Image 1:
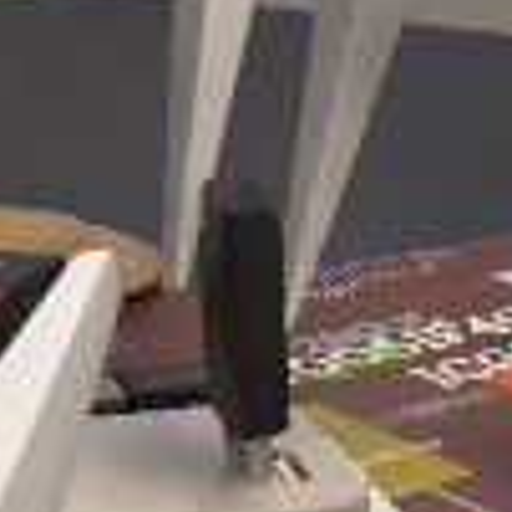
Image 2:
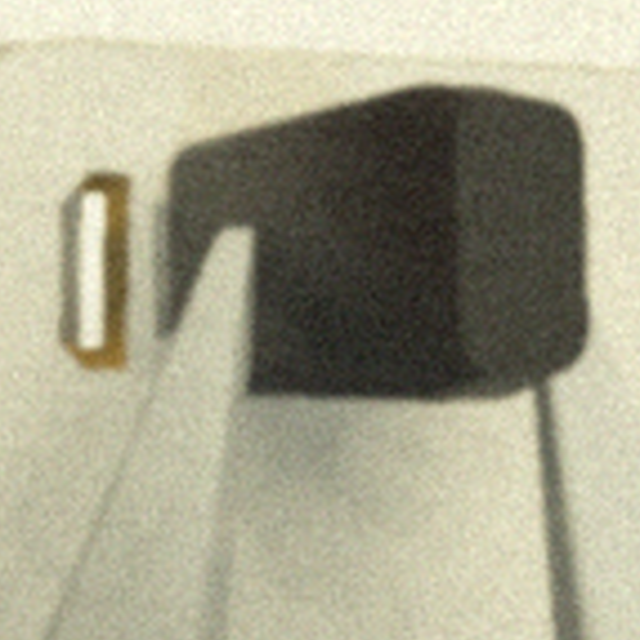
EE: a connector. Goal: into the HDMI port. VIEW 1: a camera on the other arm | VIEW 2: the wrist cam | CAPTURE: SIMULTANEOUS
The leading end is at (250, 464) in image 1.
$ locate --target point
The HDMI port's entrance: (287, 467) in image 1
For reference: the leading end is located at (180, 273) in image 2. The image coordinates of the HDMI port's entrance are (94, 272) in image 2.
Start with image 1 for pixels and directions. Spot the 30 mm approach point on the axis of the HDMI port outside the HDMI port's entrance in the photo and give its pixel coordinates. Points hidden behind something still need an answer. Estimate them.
(289, 285)
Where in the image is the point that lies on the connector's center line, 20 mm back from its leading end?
(245, 351)
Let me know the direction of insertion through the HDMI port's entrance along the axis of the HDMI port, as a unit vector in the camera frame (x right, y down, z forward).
[-0.06, 0.95, 0.30]
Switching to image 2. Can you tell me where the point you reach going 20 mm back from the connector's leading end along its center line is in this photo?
(302, 260)
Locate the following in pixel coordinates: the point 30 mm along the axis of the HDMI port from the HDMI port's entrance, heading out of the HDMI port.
(233, 318)
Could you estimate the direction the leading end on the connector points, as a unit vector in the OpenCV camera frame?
[-0.49, 0.02, 0.87]
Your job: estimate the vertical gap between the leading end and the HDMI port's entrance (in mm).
1
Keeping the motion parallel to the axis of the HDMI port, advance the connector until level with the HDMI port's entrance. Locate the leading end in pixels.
(175, 272)
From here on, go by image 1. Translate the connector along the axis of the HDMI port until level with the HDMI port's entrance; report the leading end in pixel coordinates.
(250, 471)
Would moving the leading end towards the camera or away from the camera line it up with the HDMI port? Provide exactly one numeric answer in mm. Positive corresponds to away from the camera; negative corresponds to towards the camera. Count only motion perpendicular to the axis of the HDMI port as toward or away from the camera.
2
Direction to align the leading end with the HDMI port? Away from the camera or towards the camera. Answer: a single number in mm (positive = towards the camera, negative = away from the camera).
-2
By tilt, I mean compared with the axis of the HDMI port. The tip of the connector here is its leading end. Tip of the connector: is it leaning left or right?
Right.
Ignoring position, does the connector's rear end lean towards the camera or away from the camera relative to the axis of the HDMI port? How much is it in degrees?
8.6° towards
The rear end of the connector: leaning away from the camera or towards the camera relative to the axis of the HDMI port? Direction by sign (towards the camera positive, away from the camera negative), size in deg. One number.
8.6
